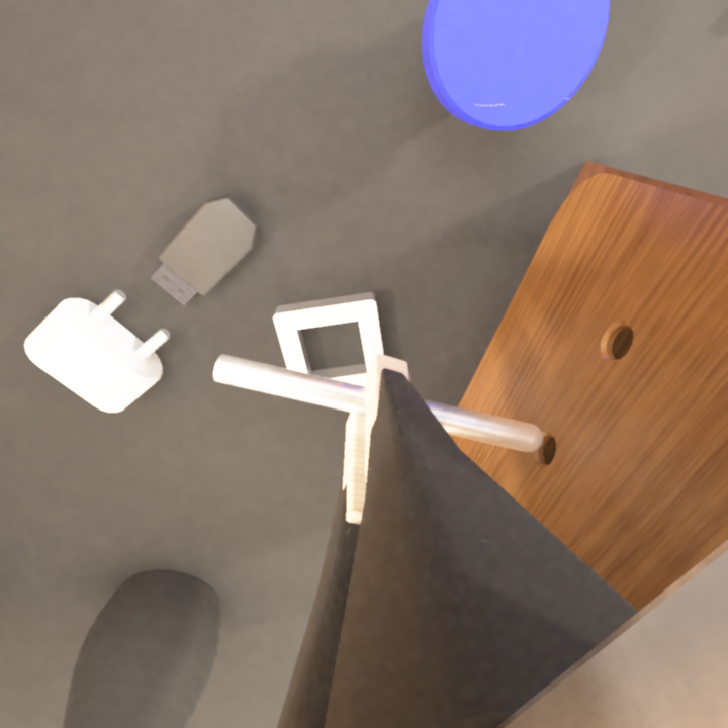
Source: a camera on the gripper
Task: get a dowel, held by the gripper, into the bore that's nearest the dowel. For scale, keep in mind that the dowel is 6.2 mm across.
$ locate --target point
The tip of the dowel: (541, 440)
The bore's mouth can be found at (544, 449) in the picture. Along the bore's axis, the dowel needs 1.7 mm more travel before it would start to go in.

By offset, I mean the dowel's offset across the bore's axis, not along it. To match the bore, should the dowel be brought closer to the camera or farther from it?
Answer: Farther

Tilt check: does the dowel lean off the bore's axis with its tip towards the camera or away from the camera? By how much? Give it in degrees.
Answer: Towards, 11°

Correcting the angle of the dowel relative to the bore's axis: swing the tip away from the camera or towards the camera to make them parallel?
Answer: Away

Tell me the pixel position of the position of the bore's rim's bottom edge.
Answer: (541, 464)

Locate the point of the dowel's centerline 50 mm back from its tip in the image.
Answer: (317, 389)

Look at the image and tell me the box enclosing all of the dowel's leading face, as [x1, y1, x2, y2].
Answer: [539, 434, 544, 447]

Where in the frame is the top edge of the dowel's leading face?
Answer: (543, 434)

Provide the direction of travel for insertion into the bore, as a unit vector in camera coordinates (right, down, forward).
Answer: [0.96, 0.24, 0.16]

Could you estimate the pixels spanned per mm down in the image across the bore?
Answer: 4.6

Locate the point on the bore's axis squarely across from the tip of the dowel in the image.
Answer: (537, 447)

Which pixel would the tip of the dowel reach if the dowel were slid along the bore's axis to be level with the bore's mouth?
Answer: (548, 442)
